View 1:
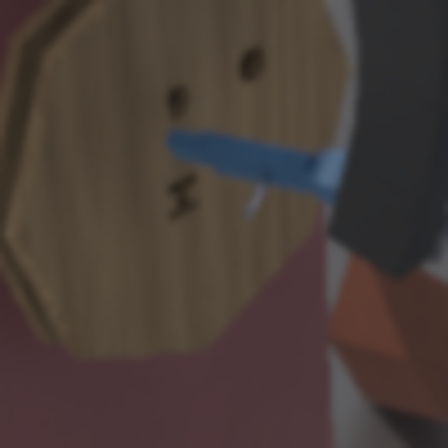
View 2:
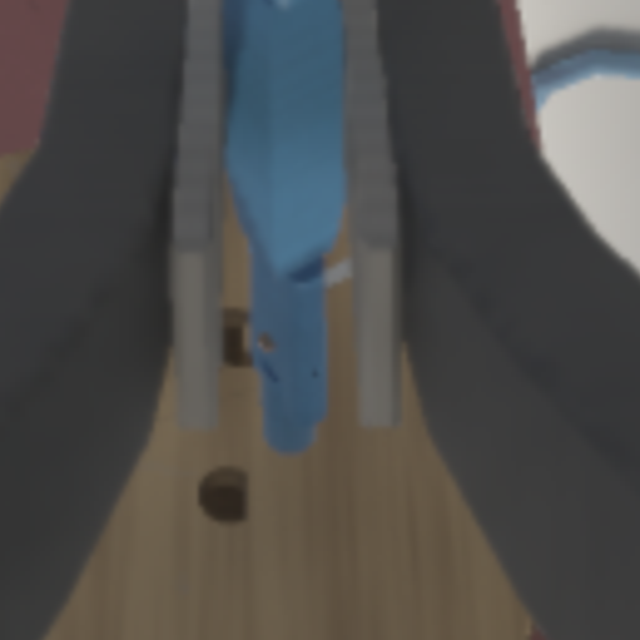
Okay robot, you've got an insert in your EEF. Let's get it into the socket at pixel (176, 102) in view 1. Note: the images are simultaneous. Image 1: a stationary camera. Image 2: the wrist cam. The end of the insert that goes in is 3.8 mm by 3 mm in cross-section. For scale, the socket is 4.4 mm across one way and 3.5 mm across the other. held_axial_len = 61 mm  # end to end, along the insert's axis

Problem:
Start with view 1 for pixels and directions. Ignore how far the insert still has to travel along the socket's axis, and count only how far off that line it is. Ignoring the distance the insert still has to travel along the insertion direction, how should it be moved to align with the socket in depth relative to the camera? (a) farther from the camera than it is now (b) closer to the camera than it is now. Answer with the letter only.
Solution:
a
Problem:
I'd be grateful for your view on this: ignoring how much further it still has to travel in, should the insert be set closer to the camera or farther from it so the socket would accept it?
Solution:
farther
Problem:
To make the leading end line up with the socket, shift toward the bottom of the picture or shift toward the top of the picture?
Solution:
Up
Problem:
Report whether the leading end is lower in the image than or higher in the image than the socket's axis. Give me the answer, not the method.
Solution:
Lower
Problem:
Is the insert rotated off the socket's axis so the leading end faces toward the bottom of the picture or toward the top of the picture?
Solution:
Down
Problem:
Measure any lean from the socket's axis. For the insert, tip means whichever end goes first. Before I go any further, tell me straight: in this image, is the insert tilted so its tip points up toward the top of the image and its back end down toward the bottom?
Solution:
No
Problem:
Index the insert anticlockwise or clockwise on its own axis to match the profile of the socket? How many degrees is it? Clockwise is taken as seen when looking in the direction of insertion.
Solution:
32 deg clockwise
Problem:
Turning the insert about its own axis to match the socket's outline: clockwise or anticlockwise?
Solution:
Clockwise
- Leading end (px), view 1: [174, 144]
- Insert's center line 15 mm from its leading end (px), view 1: [273, 165]
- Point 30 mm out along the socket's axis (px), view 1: [362, 178]
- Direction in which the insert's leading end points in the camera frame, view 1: [-0.75, -0.21, 0.62]
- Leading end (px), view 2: [289, 430]
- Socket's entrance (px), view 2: [228, 495]
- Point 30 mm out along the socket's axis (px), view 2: [266, 192]
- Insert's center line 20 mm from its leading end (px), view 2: [286, 258]
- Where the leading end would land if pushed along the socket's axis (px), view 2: [285, 460]
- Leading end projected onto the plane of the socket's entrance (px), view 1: [154, 135]
